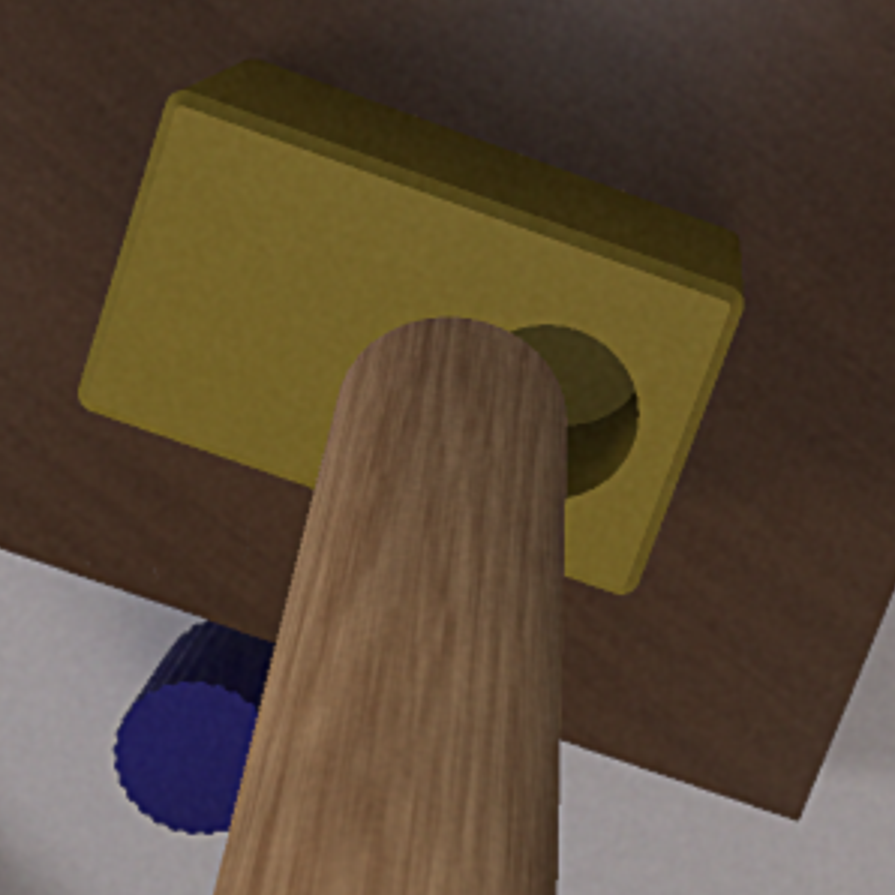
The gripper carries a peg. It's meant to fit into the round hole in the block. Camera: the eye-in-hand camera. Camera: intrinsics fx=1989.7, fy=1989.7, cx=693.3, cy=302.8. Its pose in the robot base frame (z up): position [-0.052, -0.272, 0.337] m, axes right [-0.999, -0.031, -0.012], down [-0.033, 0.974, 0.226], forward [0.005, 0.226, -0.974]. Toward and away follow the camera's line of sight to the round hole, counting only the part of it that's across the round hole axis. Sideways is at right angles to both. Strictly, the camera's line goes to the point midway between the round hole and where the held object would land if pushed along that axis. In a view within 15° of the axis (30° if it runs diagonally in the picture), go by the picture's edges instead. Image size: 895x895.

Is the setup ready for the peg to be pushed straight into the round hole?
No. Swing the peg's back end 7.2° to the left and 9.4° nearer to the camera, pivoting on its tip. Shift the peg 10.7 mm to the right and 16.1 mm further from the camera. Then push it straight in.
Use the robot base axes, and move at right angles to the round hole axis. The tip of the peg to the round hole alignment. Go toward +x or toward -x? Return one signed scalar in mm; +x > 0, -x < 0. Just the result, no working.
-4.9
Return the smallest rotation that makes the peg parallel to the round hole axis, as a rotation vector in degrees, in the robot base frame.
[11, 4, 0]
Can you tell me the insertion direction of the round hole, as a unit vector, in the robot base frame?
[0.00, 0.00, -1.00]
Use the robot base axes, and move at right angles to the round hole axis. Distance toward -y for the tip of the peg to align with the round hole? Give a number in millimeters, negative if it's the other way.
-18.7
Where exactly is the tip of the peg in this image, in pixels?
[451, 421]
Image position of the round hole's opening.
[548, 413]
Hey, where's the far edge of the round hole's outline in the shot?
[517, 494]
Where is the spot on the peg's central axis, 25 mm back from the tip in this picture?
[435, 542]
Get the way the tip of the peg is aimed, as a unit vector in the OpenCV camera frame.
[-0.05, -0.41, 0.91]
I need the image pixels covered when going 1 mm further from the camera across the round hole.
6.7
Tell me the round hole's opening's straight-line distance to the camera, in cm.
28.5 cm
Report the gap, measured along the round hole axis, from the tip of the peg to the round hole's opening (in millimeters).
68.0 mm
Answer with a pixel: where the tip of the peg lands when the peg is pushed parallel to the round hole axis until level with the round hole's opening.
[515, 283]
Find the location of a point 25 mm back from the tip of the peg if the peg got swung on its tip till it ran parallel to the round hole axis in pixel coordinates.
[417, 495]
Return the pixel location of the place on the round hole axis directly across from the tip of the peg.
[496, 587]
